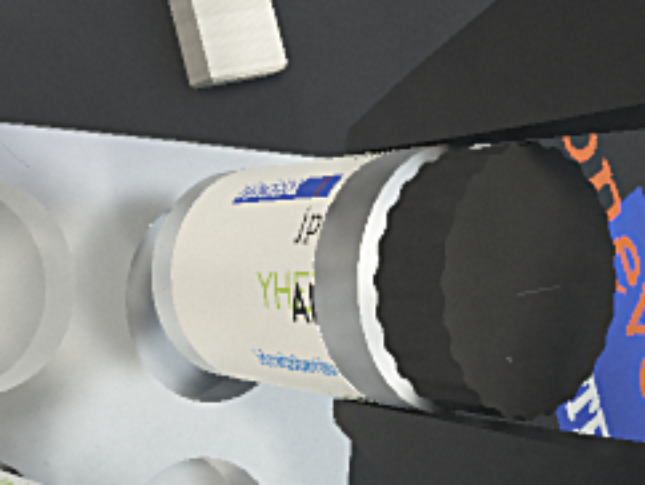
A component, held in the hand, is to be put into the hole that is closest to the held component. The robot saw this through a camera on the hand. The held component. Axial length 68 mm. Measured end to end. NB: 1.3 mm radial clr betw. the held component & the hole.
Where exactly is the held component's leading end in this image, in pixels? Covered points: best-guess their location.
(231, 273)

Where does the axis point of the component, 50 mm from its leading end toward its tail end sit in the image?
(434, 278)

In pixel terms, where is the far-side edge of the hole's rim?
(295, 293)

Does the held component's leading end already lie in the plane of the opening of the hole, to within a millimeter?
no

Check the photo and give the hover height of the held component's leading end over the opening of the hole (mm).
12.4 mm

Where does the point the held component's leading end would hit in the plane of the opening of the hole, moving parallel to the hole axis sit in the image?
(194, 276)

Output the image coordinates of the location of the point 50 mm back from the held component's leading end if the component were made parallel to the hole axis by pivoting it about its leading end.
(434, 255)

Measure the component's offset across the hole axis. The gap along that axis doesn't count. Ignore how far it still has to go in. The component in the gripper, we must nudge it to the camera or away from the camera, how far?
Away from the camera, 3.8 mm.

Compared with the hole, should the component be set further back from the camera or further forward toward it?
Further back
